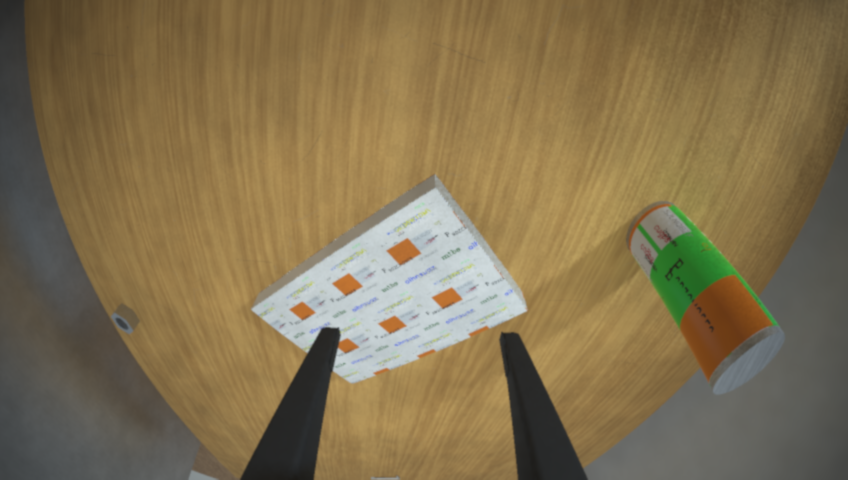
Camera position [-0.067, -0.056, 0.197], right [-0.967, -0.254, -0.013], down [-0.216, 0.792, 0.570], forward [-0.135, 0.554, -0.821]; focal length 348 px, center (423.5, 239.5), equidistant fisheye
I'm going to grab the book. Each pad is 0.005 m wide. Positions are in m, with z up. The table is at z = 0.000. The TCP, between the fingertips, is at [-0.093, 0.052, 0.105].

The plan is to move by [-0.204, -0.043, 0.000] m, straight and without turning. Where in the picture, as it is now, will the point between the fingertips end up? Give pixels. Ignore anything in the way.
[755, 318]

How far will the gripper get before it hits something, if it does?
About 0.110 m
